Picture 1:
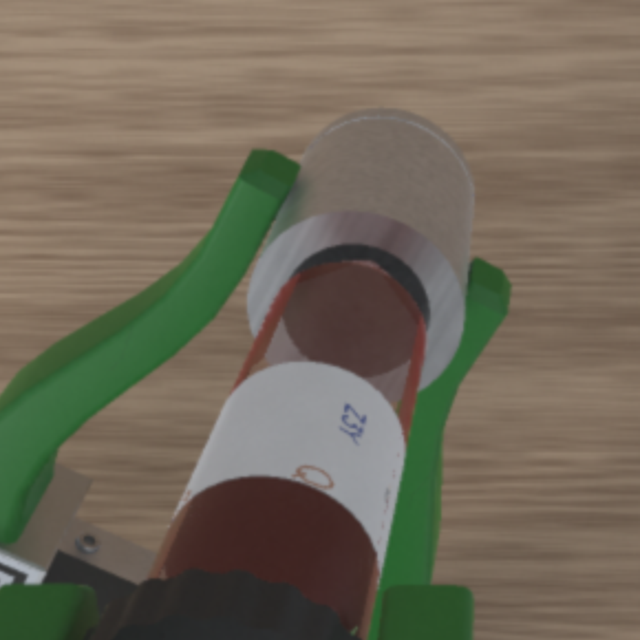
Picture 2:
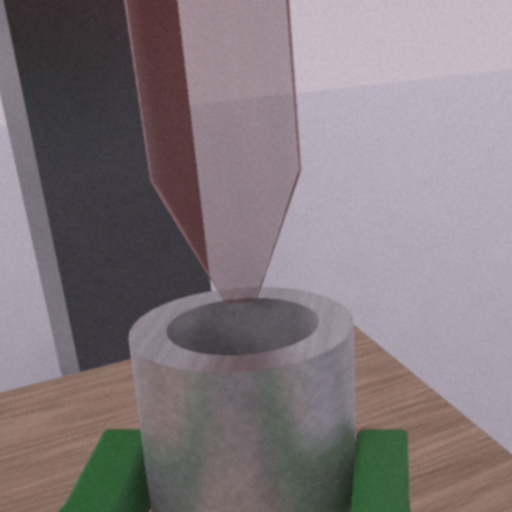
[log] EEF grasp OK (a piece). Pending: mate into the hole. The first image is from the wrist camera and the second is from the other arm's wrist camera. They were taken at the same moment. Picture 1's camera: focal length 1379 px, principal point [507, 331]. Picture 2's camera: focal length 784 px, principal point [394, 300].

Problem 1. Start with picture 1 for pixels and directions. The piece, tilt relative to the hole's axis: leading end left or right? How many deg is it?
2° right
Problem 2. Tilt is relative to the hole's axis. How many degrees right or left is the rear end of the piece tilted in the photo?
2° left.
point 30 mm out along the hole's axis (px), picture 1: [329, 417]
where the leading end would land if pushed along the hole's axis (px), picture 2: [241, 307]
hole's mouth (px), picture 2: [243, 324]
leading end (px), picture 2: [240, 297]
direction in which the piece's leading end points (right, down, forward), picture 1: [0.04, -0.44, 0.89]
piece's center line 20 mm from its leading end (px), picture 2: [226, 163]
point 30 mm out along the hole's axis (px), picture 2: [227, 107]
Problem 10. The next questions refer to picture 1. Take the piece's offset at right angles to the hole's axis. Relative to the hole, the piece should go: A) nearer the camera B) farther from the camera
B
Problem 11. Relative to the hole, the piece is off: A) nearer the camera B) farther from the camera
A
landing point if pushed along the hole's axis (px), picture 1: [366, 272]
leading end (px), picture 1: [365, 276]
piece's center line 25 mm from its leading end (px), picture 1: [338, 360]
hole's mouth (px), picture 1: [355, 312]
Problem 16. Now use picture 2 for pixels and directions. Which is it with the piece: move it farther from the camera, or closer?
Move it closer to the camera, 7 mm.
